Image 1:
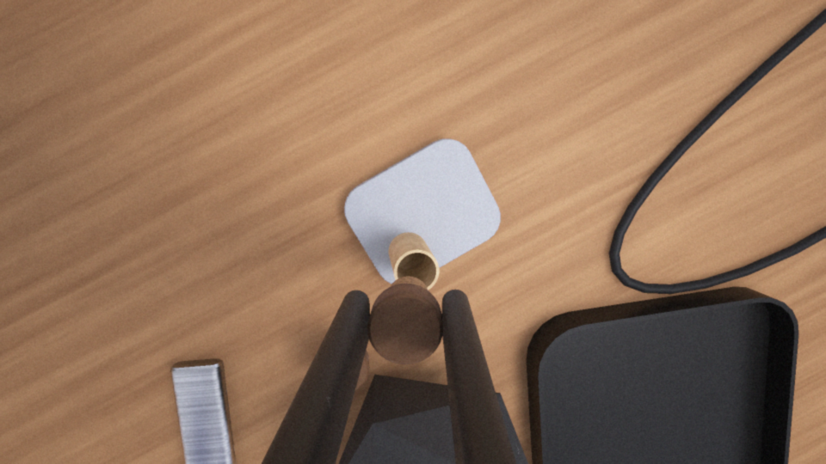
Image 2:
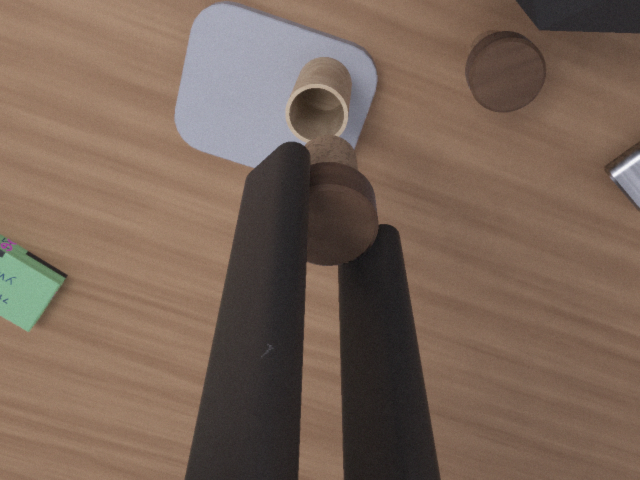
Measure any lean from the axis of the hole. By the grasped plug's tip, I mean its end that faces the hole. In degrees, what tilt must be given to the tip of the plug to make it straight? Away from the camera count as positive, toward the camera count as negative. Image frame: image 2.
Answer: +5.9°

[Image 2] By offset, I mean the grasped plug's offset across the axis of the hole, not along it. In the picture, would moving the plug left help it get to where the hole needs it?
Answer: Yes

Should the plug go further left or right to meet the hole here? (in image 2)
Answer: left

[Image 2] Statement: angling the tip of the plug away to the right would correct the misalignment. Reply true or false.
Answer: true

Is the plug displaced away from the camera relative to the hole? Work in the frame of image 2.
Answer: Yes

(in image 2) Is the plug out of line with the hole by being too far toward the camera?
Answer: No
